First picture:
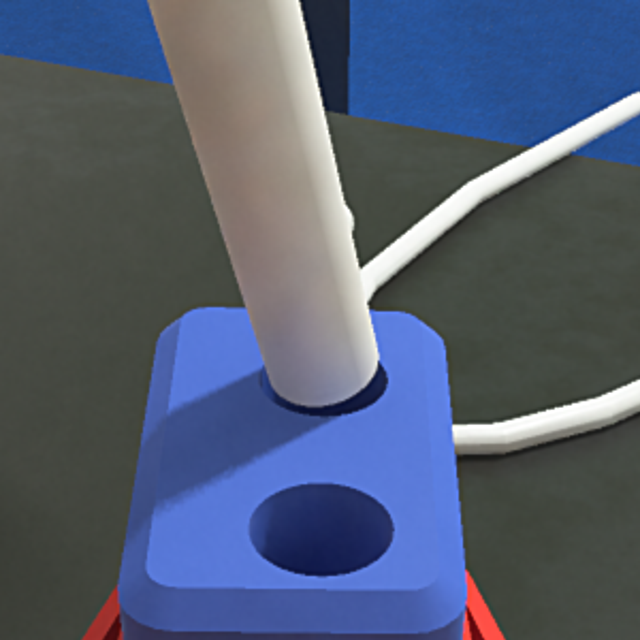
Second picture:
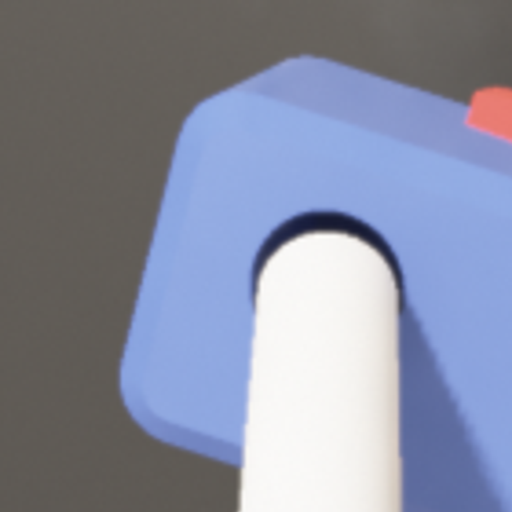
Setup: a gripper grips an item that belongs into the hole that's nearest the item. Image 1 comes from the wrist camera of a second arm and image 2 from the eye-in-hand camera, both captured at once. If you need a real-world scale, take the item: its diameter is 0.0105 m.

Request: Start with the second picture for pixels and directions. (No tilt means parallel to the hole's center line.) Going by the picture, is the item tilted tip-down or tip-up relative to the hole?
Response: tip-up
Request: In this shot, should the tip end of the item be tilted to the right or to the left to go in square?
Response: It should be tilted to the right.
